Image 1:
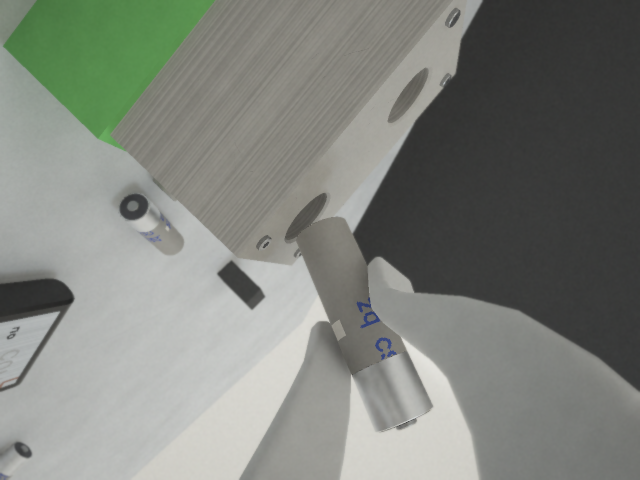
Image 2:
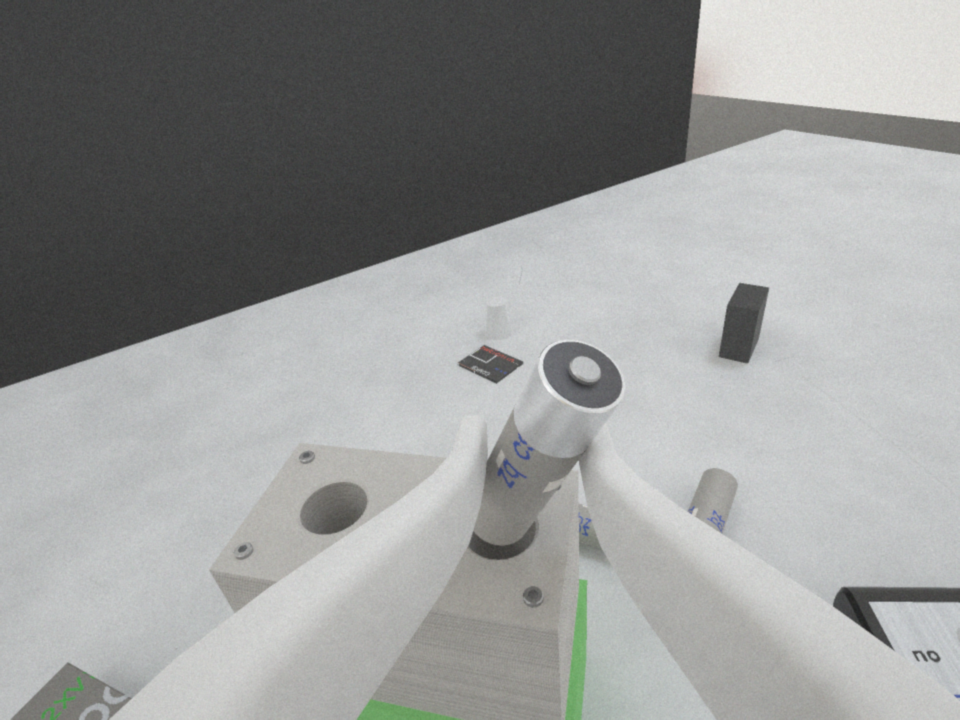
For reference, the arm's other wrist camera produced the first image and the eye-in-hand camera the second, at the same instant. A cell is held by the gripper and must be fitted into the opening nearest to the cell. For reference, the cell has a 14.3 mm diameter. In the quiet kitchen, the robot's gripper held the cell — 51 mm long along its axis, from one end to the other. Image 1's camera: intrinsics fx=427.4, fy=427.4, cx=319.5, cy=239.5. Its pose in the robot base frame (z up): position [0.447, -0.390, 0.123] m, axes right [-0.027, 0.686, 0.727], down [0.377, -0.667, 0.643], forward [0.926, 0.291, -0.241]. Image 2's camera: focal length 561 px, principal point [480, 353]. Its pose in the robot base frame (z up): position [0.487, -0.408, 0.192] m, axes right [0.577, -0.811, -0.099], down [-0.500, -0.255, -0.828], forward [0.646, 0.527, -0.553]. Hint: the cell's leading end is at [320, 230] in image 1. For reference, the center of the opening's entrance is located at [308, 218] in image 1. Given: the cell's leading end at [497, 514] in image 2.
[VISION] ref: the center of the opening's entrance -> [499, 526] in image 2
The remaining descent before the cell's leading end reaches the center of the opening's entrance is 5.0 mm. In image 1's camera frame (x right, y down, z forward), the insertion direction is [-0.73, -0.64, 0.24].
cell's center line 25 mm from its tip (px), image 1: [359, 317]
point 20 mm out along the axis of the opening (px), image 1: [364, 267]
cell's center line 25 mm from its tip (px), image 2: [532, 455]
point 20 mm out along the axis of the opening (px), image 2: [491, 462]
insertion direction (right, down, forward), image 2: [0.10, 0.83, 0.55]
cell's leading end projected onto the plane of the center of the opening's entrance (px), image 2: [499, 529]
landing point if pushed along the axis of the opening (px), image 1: [307, 218]
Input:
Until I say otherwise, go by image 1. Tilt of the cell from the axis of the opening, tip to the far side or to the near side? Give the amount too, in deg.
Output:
9° to the far side
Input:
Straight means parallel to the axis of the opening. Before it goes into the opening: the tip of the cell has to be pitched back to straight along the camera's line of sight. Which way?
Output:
Toward the lens
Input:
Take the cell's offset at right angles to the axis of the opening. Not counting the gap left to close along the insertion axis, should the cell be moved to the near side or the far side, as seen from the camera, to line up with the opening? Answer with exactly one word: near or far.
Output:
far
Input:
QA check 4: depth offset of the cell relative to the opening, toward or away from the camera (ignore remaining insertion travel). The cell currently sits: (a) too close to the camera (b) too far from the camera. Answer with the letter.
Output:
a
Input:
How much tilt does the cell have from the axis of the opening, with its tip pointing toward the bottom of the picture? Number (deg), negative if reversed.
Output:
-23
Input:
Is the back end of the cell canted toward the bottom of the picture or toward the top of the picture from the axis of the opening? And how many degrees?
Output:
23° down
